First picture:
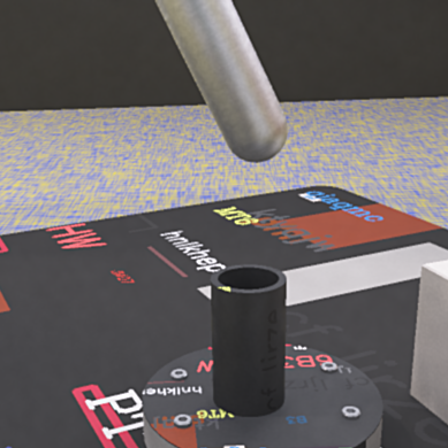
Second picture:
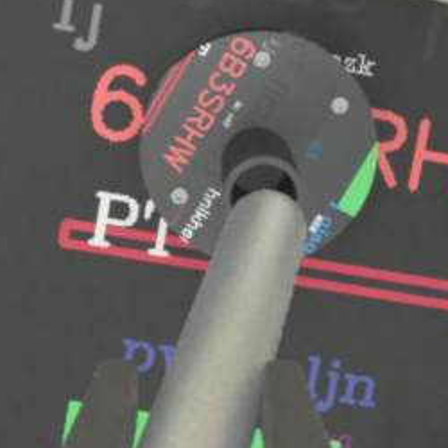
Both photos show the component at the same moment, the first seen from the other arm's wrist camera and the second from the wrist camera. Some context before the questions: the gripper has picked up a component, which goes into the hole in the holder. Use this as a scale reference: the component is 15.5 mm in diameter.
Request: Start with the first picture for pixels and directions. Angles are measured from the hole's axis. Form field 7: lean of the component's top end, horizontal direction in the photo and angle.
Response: Left, 25°
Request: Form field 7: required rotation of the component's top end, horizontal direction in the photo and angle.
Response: Right, 25°
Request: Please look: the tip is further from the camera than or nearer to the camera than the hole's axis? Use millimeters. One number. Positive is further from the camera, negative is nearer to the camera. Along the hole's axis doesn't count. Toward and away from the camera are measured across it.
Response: 3.7
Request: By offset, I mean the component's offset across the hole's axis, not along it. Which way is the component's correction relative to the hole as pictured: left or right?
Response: Left
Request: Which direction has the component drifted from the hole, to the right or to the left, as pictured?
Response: It has drifted to the right.
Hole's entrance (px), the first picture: [248, 278]
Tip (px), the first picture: [269, 158]
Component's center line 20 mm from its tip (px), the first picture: [233, 84]
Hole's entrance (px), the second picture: [263, 197]
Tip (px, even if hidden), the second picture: [274, 207]
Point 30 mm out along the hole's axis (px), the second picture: [272, 237]
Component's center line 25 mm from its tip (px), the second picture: [245, 292]
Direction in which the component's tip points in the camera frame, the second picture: [0.21, -0.42, 0.88]
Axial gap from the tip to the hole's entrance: 30.5 mm
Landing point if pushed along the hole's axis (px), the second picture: [265, 170]
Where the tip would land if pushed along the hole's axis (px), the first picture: [268, 272]
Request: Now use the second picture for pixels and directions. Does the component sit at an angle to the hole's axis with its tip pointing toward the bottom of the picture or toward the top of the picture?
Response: Up
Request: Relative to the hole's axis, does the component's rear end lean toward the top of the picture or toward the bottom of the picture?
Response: Down
